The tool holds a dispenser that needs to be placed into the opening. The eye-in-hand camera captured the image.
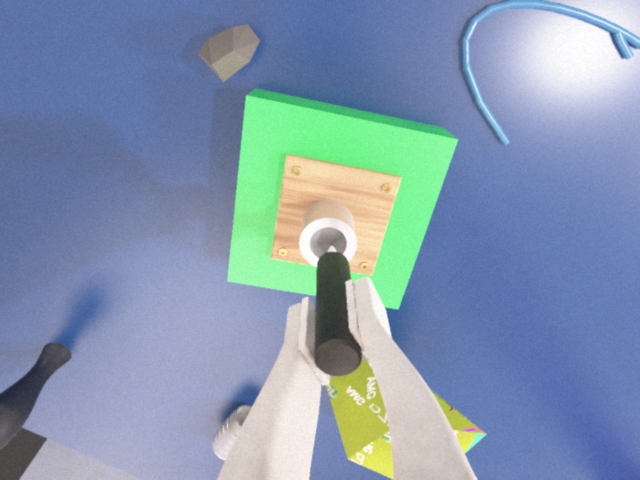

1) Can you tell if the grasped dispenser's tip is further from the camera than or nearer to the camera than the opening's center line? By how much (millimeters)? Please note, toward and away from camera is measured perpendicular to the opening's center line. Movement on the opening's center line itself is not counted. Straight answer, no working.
Further, 1 mm
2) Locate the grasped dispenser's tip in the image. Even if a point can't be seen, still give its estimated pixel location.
(331, 247)
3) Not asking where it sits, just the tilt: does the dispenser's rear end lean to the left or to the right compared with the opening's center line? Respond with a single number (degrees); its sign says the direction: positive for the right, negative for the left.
1
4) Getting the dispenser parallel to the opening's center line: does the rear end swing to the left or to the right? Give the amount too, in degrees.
Left, 1 degree
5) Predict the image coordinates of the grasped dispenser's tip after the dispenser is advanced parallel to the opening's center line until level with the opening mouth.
(331, 245)
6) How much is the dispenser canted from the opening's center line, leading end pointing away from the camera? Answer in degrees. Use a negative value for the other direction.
3
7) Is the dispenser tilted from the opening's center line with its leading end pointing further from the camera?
Yes
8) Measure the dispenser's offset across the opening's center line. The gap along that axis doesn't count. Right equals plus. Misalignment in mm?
1 mm
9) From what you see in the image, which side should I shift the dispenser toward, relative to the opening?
The left
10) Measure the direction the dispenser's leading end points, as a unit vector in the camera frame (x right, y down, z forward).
[-0.01, -0.43, 0.90]
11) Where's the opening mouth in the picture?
(328, 244)
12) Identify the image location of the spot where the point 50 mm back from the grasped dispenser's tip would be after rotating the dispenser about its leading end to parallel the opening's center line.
(334, 324)
